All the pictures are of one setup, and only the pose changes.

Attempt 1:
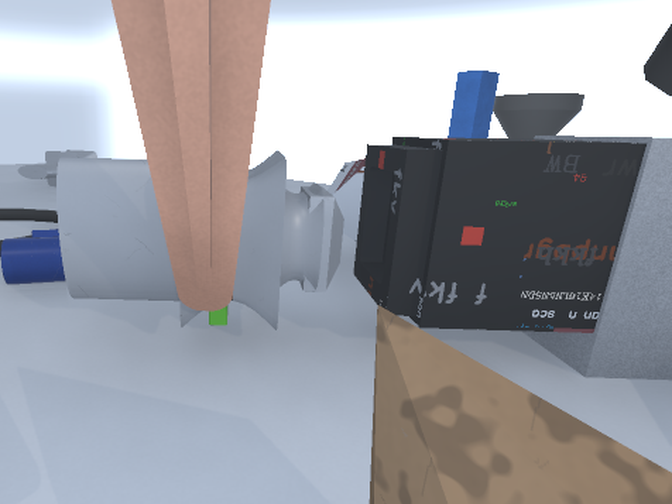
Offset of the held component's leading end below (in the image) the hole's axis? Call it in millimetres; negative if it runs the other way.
3.8
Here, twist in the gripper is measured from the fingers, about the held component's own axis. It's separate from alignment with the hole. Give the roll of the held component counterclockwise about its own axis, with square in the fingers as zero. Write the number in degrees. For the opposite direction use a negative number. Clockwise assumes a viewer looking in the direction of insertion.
28
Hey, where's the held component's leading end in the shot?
(338, 237)
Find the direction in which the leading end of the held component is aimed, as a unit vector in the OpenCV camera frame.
[1.00, 0.03, -0.03]

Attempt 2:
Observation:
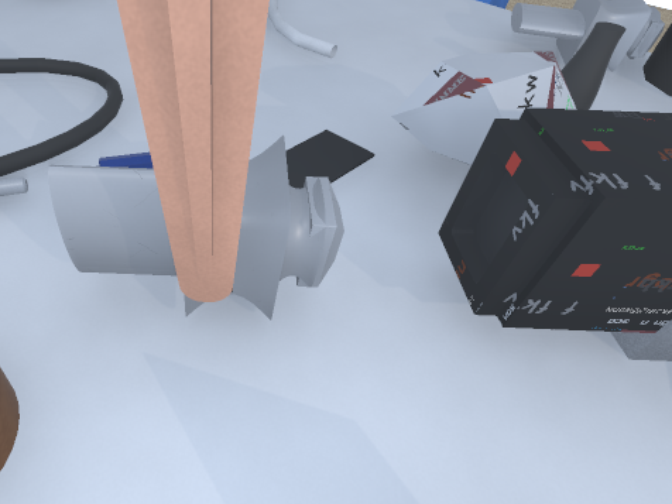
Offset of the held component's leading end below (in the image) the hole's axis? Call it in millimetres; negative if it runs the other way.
5.3
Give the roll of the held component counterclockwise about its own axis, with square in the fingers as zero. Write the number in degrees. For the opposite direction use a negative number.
-4
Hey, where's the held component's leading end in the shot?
(337, 234)
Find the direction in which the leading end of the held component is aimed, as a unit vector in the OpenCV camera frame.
[1.00, 0.04, 0.00]

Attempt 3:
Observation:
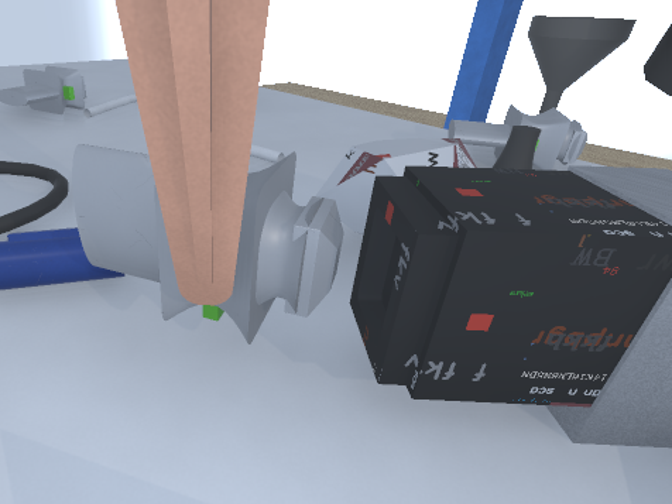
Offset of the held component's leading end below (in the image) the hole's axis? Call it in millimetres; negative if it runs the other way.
-2.9
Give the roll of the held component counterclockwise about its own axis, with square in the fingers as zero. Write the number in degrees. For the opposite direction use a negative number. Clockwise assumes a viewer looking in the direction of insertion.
15
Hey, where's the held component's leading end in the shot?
(336, 261)
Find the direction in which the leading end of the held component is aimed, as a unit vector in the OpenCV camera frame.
[0.92, 0.22, -0.31]

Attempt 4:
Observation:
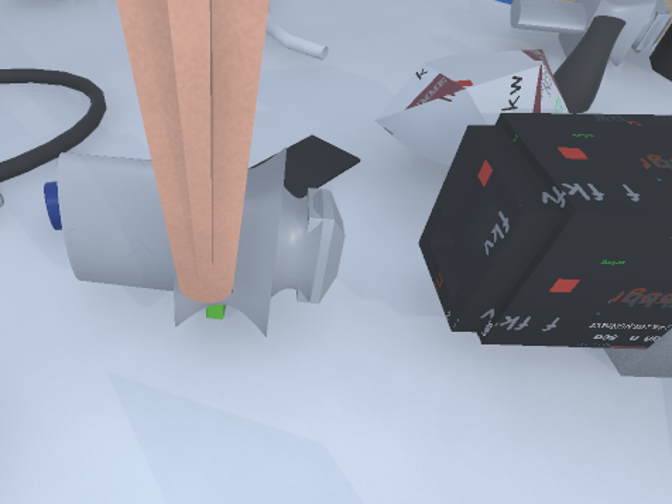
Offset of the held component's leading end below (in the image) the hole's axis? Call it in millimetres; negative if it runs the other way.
4.8
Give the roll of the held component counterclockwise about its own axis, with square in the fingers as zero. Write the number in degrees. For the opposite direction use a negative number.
14
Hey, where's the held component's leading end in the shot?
(339, 248)
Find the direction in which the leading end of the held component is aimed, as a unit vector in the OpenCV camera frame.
[0.99, 0.11, -0.11]

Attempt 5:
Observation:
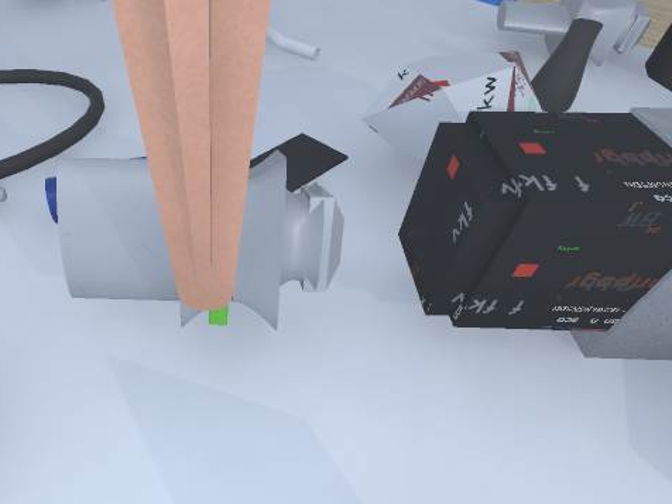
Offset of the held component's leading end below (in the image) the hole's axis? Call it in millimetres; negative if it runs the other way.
4.6
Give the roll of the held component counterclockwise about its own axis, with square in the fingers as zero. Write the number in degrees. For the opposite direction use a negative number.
28
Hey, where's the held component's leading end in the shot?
(338, 237)
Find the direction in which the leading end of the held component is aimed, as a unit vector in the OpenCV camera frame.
[1.00, 0.03, -0.03]

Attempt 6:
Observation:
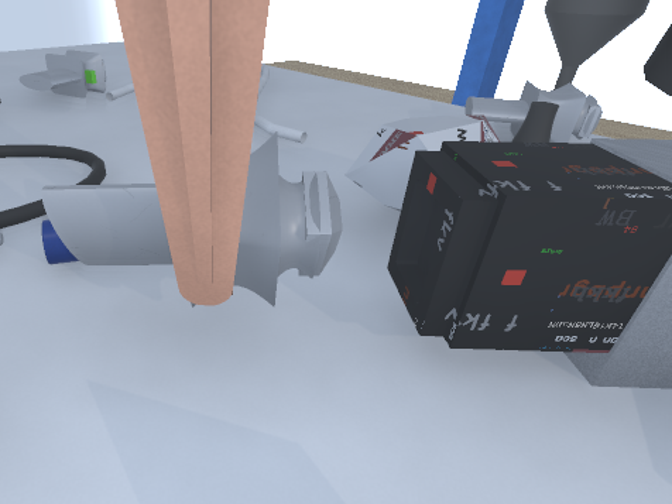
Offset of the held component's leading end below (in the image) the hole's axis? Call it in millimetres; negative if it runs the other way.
-3.3
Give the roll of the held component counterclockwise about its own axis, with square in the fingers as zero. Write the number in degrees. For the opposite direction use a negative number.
-19
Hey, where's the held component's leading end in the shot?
(337, 226)
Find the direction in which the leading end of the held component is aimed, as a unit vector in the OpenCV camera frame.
[1.00, -0.01, -0.08]

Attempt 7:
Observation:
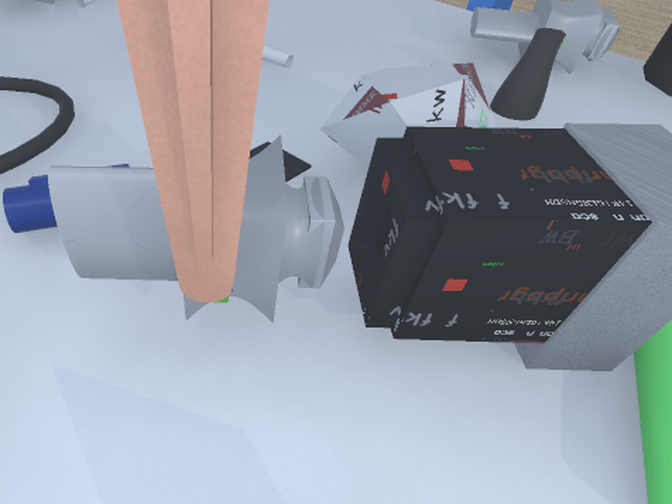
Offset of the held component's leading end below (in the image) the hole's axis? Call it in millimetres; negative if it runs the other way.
0.0
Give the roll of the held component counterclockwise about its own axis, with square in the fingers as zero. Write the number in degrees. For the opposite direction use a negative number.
0
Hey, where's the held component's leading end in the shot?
(337, 233)
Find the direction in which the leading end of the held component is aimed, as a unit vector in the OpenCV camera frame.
[1.00, 0.03, -0.03]

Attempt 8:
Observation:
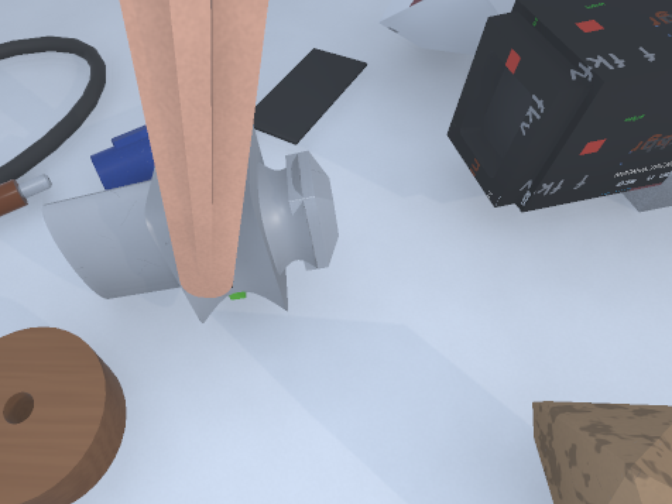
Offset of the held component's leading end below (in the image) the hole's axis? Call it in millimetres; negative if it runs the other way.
13.8
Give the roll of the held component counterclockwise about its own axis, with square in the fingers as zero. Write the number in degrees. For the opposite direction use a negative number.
-1
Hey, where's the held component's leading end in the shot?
(334, 207)
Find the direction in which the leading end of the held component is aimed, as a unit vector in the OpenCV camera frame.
[0.96, -0.16, -0.25]
